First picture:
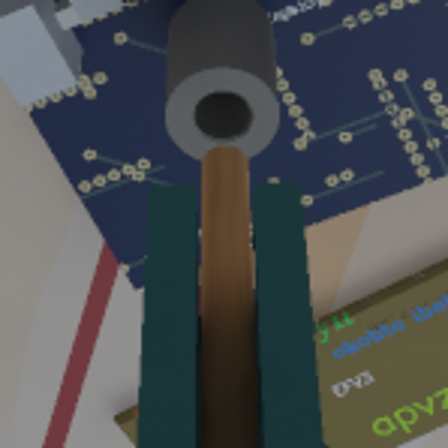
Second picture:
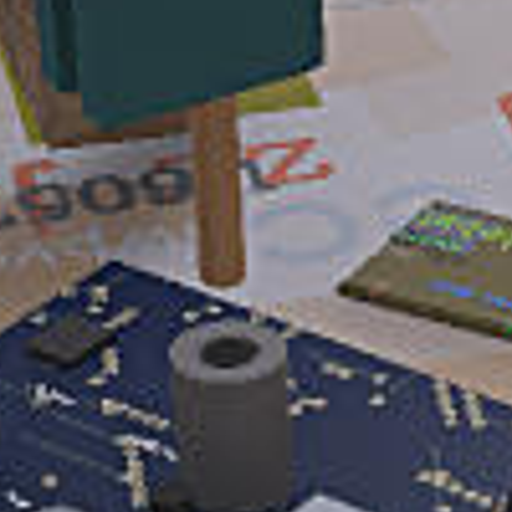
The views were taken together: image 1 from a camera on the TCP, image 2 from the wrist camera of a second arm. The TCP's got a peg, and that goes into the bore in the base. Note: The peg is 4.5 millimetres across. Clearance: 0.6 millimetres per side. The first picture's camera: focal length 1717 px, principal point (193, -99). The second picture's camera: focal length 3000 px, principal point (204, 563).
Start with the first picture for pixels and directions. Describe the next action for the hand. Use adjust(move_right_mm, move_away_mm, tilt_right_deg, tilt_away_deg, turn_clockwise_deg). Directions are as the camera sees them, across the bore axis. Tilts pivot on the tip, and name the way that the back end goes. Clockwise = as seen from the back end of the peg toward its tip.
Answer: adjust(-0.2, 0.1, 0, 0, 0)
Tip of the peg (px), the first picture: (224, 162)
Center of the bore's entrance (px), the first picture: (222, 116)
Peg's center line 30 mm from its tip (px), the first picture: (228, 386)
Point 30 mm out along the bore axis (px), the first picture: (225, 318)
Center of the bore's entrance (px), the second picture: (228, 351)
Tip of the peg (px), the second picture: (222, 278)
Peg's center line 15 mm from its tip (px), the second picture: (214, 136)
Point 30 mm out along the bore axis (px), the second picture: (211, 67)
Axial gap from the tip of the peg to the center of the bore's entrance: 8 mm
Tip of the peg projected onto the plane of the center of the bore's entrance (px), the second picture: (226, 350)
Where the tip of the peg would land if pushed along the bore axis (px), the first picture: (223, 115)
